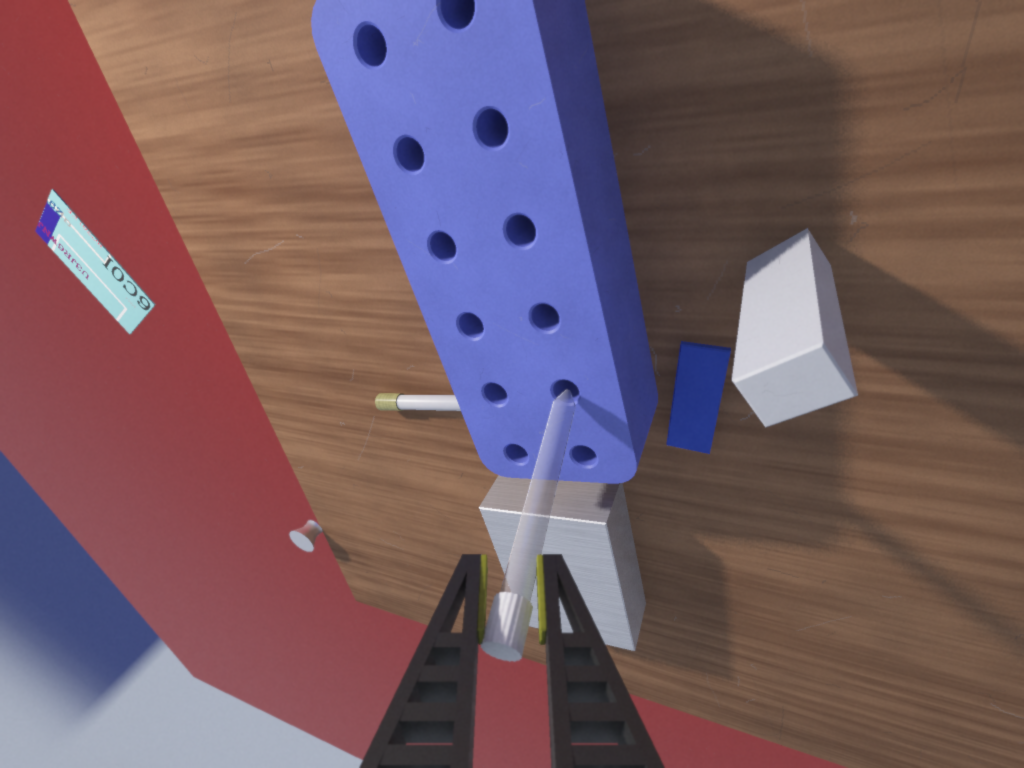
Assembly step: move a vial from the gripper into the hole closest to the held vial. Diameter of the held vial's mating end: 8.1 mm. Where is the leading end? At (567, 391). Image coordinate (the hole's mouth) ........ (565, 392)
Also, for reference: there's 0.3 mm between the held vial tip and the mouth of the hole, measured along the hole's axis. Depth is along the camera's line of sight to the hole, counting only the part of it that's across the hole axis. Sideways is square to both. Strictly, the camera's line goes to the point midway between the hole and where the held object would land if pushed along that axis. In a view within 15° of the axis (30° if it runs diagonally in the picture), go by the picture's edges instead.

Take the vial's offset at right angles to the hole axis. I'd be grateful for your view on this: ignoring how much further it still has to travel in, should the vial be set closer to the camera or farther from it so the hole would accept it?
farther

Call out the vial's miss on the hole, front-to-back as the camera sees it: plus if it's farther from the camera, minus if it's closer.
-1.2 mm

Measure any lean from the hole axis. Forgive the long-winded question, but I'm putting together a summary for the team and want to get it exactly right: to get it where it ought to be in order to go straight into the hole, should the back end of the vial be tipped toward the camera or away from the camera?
Toward

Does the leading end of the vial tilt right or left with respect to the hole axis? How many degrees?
left, 10°

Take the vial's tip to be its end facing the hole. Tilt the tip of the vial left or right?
Right
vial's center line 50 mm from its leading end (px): (538, 504)
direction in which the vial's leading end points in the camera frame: [0.25, -0.66, 0.71]
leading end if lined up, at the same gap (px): (565, 393)
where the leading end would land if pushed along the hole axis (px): (568, 391)
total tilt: 11°
